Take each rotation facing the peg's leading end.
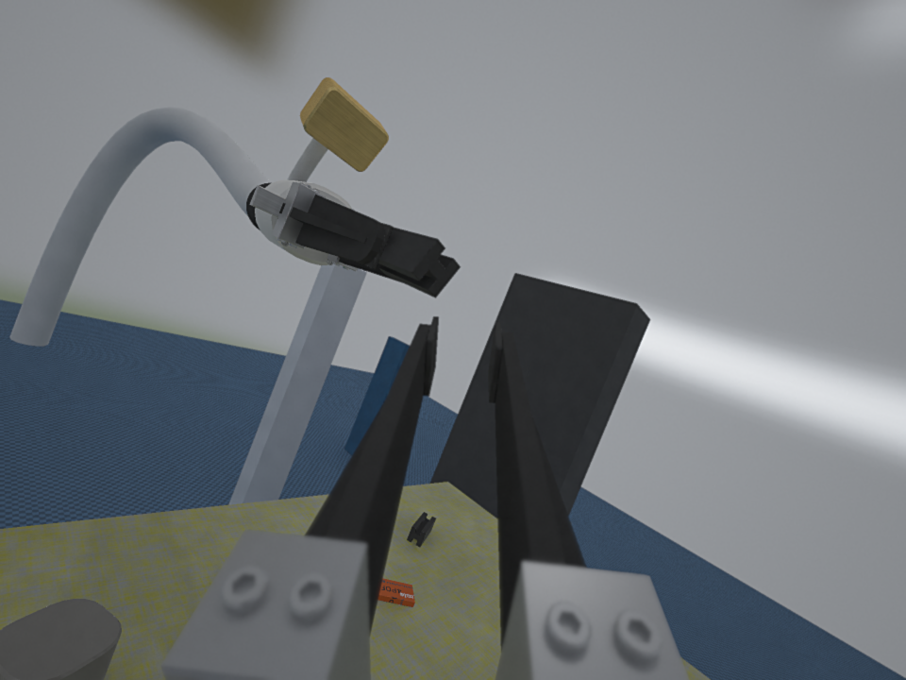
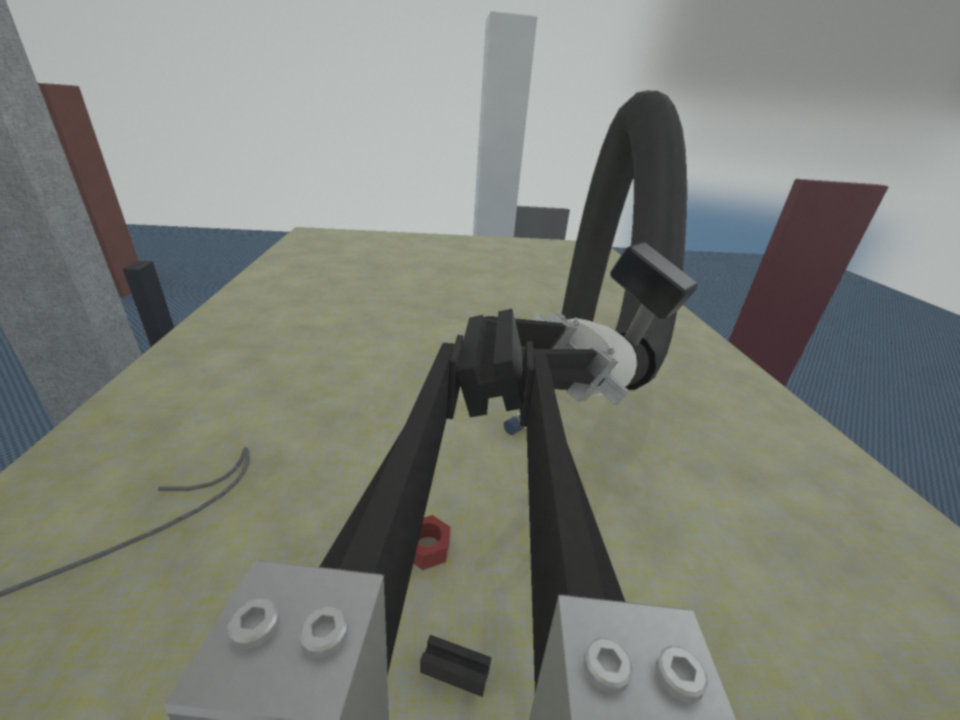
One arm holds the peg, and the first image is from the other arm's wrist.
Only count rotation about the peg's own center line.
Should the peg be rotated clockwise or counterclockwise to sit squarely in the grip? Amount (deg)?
18° counterclockwise

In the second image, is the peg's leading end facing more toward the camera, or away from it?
Away

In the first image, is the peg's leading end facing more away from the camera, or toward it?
Toward

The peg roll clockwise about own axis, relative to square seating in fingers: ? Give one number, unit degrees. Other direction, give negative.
18
